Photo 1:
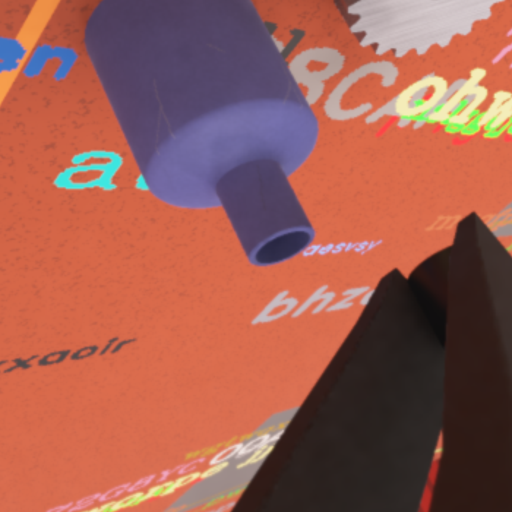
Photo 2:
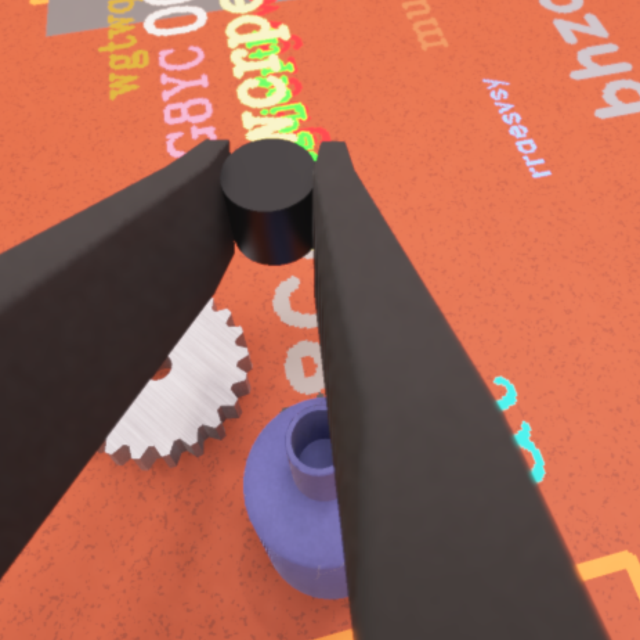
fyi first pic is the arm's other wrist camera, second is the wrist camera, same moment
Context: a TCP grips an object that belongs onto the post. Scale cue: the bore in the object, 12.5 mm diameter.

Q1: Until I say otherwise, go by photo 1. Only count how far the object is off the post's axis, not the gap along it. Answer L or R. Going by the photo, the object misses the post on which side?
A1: R
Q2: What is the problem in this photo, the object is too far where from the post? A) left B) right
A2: B
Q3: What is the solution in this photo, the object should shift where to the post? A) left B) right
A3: A
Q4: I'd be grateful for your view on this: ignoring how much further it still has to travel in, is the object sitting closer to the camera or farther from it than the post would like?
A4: farther
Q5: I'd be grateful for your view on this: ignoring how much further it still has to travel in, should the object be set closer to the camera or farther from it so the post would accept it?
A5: closer
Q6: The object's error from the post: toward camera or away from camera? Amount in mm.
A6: Away from camera, 29 mm.
